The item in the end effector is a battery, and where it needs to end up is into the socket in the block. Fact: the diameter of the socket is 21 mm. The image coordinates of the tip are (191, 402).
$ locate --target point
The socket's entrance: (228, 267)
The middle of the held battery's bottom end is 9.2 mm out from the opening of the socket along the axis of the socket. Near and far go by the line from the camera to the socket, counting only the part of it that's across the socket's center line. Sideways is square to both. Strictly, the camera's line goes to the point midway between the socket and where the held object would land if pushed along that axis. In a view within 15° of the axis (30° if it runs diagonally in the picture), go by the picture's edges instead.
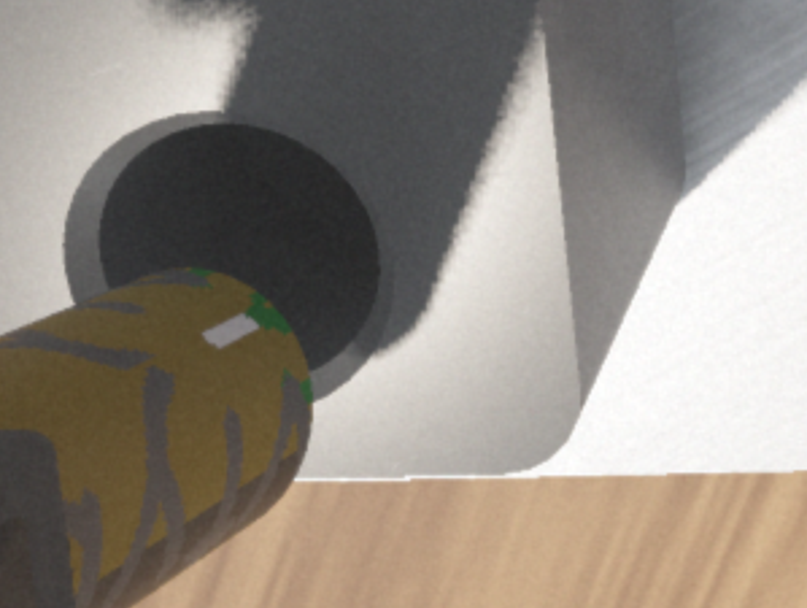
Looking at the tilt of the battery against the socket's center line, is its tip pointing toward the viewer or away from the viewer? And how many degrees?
Away, 7°

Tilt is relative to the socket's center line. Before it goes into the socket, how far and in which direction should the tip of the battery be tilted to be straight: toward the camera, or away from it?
7° toward the camera

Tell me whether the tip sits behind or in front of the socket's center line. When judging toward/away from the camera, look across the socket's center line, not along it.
Behind

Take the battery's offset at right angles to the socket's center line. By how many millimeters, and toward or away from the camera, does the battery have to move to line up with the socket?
2.9 mm toward the camera.

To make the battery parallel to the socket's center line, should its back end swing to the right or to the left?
Right

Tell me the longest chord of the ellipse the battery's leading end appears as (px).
272 px

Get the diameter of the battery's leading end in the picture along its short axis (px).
245 px

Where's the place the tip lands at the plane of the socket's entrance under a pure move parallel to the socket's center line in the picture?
(251, 329)

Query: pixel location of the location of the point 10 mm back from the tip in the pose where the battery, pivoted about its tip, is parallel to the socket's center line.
(115, 494)
